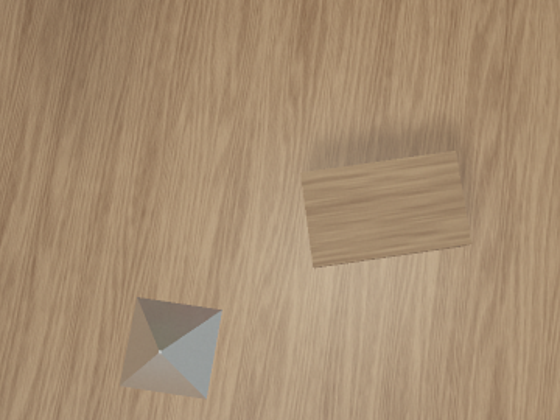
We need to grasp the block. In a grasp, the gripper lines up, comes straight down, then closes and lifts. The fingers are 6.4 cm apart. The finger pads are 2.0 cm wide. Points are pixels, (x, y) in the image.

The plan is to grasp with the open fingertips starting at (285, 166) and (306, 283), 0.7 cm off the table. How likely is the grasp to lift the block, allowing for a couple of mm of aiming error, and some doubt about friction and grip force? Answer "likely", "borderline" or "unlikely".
borderline
